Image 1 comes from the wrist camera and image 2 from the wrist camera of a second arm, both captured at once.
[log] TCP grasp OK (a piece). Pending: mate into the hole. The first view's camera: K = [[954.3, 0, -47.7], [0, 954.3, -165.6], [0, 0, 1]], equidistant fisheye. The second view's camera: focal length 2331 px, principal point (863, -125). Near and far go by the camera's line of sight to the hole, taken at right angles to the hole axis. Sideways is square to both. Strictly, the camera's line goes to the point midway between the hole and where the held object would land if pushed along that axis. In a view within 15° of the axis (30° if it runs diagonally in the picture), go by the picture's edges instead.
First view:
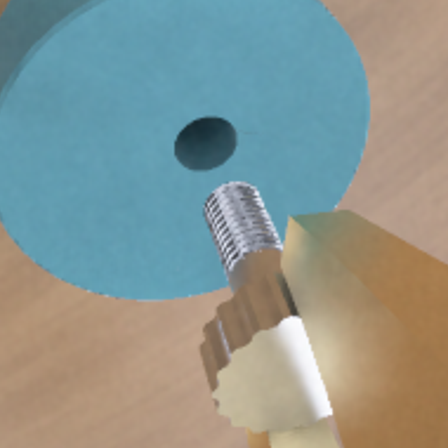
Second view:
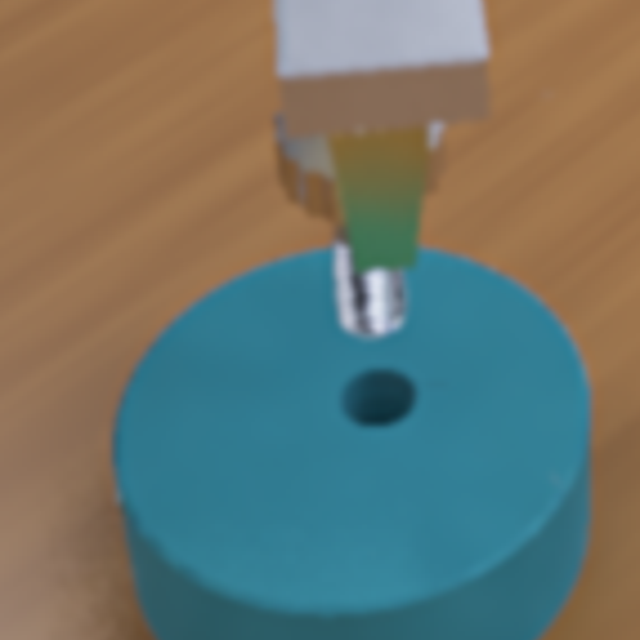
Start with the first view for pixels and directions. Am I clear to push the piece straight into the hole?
Yes. It's lined up and straight, so slide it straight in.
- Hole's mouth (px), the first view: (205, 144)
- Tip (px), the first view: (231, 203)
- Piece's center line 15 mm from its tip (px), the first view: (270, 300)
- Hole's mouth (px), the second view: (378, 397)
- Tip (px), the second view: (372, 313)
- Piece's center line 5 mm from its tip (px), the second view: (370, 276)
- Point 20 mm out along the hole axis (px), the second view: (368, 252)
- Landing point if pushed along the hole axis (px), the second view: (378, 396)
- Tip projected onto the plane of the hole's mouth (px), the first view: (205, 143)

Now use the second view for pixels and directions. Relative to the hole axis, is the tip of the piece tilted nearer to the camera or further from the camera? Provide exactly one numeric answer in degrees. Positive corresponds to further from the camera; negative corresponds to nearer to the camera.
0

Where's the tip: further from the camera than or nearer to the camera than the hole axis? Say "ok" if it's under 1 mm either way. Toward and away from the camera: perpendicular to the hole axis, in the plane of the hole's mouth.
ok
